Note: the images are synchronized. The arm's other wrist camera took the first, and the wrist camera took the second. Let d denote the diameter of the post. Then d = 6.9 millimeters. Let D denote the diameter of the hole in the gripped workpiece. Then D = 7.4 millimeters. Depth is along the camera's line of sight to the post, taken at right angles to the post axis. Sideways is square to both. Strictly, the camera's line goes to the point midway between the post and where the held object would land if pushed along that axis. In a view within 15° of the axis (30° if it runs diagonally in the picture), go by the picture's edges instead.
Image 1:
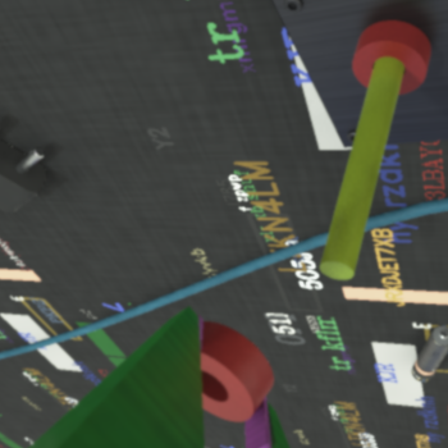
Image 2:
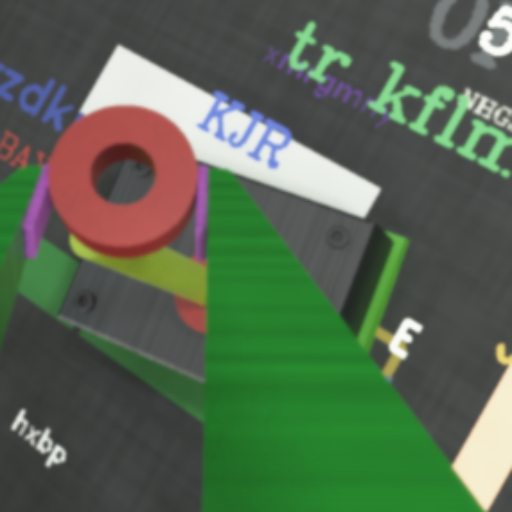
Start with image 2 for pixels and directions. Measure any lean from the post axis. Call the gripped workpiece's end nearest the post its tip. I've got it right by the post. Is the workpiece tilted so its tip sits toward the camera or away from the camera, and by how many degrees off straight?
Tip away from the camera, 17°
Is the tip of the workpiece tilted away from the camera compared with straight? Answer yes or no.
yes
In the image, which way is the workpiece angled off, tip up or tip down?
Tip down
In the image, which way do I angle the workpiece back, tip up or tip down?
Tip up
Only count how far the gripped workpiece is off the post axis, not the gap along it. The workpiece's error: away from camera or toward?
Toward the camera.
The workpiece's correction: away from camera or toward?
Away from the camera.
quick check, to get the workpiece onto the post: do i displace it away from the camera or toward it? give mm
away from the camera, 17 mm
